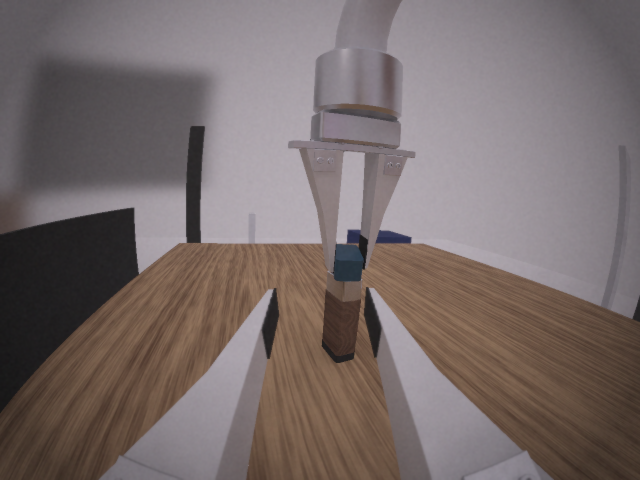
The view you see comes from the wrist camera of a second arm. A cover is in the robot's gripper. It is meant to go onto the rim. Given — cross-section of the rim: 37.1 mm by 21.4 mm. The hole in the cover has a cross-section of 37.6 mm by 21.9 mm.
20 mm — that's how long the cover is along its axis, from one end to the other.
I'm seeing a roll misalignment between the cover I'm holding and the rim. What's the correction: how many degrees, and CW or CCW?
22° CCW
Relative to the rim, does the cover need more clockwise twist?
No.
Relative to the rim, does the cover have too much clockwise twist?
Yes.
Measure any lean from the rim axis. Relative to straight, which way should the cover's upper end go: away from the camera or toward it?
Its upper end should go away from the camera.
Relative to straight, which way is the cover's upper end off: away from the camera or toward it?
Its upper end is off toward the camera.
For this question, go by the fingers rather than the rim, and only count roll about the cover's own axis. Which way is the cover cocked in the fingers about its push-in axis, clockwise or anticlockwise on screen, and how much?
clockwise, 16°
